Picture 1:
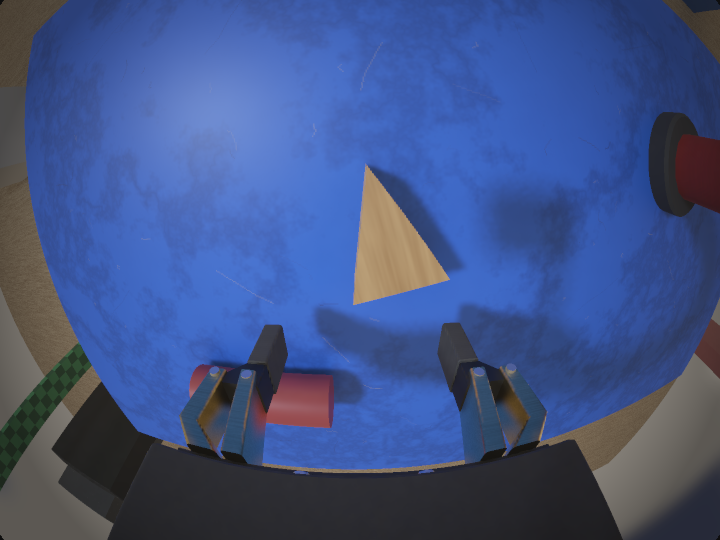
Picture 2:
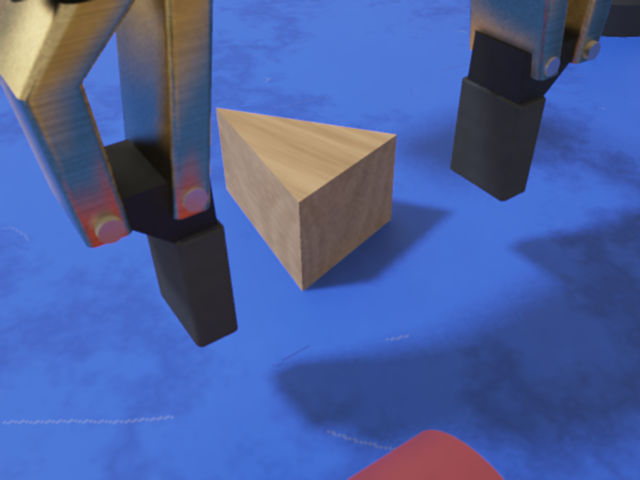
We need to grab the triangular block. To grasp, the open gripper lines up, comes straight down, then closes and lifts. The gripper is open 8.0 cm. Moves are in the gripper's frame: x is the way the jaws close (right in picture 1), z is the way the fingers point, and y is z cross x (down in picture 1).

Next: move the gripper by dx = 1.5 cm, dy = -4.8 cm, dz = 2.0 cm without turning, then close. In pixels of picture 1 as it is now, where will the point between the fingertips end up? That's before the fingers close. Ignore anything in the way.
[392, 237]

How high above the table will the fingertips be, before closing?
1.4 cm

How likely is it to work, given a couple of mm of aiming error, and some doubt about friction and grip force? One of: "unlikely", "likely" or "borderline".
likely

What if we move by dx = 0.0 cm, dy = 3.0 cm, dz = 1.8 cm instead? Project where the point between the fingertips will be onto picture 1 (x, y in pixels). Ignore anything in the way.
[362, 360]

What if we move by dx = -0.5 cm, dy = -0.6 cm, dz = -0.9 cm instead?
[352, 343]

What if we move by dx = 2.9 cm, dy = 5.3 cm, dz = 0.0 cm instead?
[409, 403]
